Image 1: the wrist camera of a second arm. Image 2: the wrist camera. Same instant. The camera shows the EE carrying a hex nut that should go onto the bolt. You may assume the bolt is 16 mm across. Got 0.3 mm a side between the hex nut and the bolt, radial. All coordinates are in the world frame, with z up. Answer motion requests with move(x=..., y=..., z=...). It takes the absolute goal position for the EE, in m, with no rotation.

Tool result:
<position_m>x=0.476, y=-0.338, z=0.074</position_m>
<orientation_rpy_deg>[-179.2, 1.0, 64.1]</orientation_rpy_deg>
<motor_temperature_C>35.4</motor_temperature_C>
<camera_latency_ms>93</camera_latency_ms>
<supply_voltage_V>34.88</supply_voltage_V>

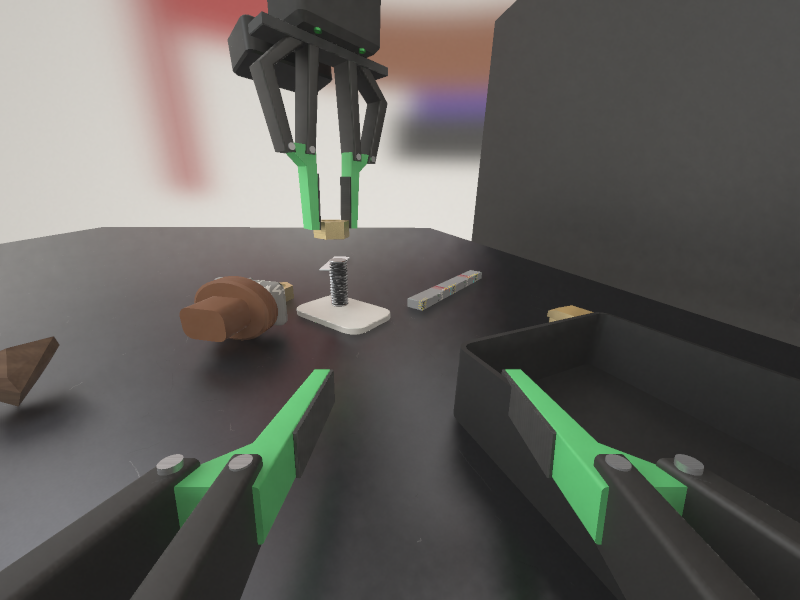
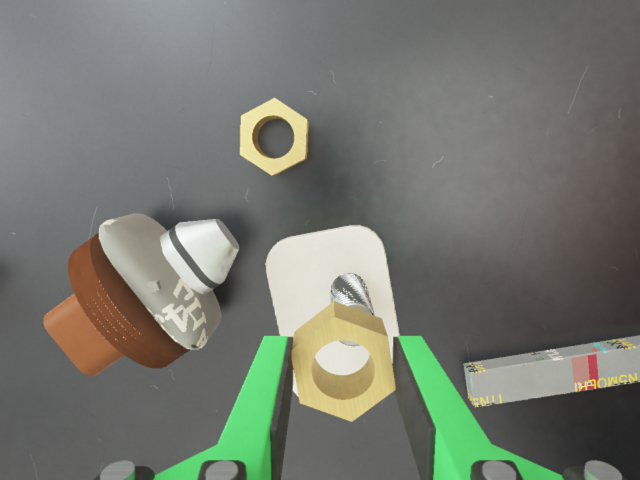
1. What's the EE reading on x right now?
0.476 m
